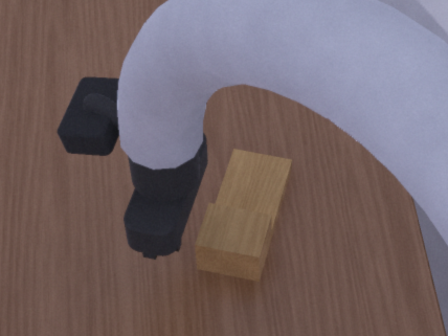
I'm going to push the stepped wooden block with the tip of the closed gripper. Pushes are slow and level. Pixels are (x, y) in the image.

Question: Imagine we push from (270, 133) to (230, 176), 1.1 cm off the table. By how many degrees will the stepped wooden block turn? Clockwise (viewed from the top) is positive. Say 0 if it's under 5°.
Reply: -12
